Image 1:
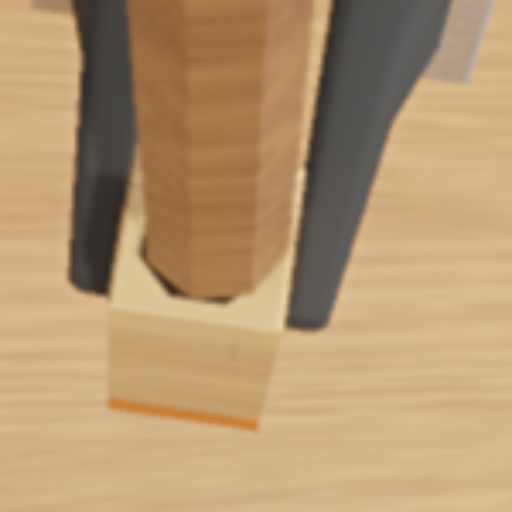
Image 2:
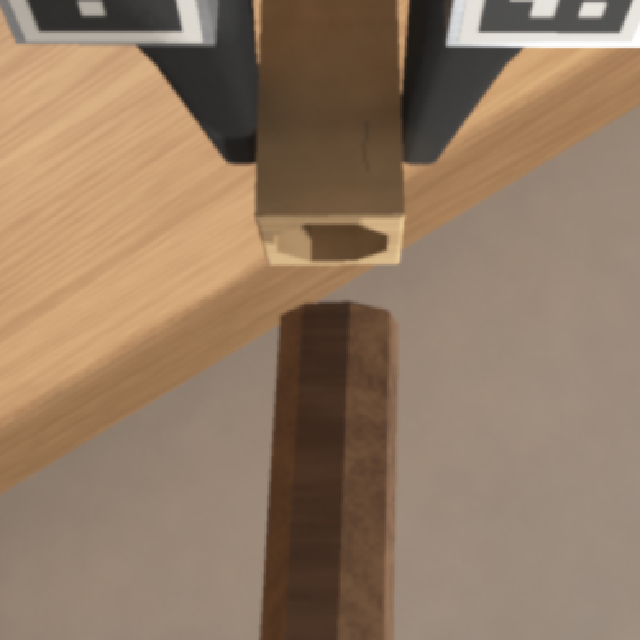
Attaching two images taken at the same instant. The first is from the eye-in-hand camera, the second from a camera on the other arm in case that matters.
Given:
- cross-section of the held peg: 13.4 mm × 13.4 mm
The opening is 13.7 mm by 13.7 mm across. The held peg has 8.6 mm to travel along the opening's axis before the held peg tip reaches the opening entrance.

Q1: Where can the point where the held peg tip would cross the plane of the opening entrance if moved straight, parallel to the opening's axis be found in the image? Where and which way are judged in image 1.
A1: (213,259)

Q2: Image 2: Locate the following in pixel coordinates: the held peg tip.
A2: (339,317)

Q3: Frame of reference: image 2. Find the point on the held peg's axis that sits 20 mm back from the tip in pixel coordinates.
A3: (333,488)

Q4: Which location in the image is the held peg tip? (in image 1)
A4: (217,230)

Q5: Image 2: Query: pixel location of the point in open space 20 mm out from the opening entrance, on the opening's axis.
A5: (332,408)

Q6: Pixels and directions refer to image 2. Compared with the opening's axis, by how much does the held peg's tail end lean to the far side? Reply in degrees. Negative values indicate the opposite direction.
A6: -1

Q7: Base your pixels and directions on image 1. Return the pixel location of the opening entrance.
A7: (207,235)

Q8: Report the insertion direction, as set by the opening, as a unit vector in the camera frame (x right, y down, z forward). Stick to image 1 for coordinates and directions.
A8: [-0.08, 0.46, 0.88]

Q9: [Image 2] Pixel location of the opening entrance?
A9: (331,243)

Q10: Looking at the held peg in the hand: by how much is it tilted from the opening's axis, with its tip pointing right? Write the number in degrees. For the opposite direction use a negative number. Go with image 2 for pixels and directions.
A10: 3

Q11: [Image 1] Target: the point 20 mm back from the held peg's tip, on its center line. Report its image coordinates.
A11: (217,148)

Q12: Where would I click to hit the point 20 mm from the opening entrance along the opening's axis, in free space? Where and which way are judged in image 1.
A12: (216,162)

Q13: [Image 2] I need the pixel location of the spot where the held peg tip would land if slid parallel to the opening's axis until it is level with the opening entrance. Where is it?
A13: (339,250)
